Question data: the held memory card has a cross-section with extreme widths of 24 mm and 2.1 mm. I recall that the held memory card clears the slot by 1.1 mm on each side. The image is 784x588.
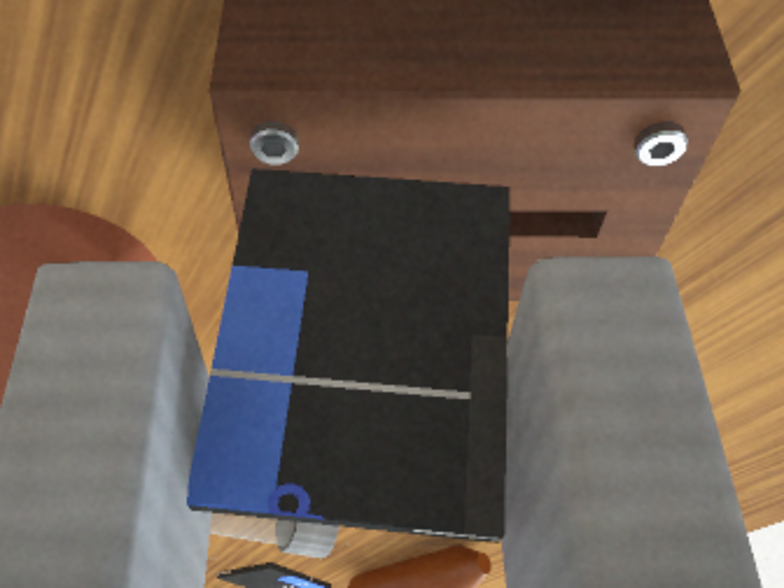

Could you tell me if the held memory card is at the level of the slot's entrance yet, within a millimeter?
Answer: No
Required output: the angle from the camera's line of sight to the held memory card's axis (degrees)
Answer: 53°
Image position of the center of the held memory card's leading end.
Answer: [379, 182]
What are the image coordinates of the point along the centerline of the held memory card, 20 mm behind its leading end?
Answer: [357, 378]
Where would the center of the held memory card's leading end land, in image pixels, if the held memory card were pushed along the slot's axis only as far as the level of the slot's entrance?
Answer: [379, 150]
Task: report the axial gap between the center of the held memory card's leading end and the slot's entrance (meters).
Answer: 0.0042 m
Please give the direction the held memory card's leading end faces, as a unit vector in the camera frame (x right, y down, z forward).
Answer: [0.11, -0.88, 0.46]
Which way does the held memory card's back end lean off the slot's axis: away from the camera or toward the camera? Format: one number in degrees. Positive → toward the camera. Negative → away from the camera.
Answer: -4
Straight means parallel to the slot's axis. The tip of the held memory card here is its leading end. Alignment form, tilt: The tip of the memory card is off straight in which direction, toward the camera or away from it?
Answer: The tip is off straight by 4° toward the camera.
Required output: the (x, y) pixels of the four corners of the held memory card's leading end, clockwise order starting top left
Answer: [252, 166], [510, 185], [506, 198], [254, 180]
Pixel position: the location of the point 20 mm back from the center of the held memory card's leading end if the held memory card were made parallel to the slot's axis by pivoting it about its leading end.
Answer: [379, 370]
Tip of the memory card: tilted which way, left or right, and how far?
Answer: 5° to the right
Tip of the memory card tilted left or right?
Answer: Right
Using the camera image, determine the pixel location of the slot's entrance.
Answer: [478, 224]
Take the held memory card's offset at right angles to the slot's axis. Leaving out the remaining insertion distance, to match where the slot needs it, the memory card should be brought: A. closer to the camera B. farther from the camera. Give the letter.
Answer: B
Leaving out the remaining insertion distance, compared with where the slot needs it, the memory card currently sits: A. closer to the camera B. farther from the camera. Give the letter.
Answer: A
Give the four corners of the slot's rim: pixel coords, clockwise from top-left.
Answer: [356, 210], [607, 211], [597, 237], [357, 235]
